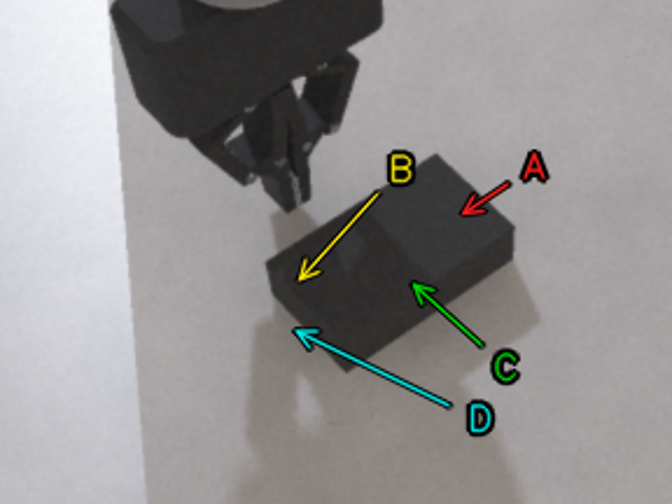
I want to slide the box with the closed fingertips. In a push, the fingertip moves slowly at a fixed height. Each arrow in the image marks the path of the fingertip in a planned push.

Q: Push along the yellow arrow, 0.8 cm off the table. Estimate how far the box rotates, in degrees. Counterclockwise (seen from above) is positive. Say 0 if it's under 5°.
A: 9
